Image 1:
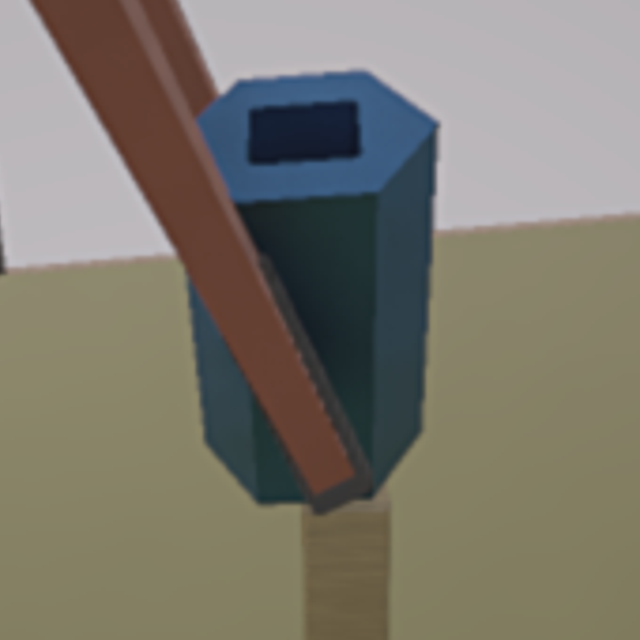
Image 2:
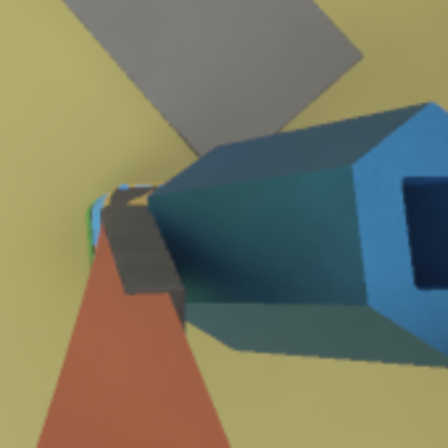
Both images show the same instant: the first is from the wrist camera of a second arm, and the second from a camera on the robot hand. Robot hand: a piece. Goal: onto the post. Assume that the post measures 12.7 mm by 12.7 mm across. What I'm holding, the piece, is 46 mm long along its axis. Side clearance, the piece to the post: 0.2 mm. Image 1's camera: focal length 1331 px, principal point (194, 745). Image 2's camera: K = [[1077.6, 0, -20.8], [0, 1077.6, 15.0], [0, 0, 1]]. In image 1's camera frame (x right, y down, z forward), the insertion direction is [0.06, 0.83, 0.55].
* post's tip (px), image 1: (345, 495)
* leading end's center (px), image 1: (312, 439)
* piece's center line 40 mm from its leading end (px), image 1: (305, 178)
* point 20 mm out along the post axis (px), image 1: (345, 359)
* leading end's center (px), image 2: (223, 246)
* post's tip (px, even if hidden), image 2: (208, 219)
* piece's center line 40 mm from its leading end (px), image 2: (414, 234)
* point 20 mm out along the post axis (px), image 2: (242, 210)
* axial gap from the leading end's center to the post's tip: 8.6 mm
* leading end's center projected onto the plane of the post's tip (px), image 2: (210, 248)
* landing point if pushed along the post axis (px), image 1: (313, 495)
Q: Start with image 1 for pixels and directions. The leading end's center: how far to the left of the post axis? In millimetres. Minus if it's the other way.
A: 4.6
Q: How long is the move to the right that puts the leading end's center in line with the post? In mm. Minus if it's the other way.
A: 4.6
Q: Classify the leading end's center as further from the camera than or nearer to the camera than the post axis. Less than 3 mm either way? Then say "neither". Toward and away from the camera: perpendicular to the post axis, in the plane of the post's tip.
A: neither
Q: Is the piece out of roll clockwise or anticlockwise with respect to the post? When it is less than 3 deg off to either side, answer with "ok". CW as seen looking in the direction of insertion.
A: ok
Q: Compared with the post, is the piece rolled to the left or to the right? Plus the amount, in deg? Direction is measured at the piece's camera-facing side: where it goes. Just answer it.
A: left, 1 deg
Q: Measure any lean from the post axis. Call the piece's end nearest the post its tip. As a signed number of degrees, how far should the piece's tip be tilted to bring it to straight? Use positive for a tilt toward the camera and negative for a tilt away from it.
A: +20°
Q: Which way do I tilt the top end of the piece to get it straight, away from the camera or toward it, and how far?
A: Away from the camera, 20 degrees
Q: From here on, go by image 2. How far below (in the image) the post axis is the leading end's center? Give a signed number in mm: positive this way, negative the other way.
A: 4.6
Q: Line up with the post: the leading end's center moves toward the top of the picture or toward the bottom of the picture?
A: up
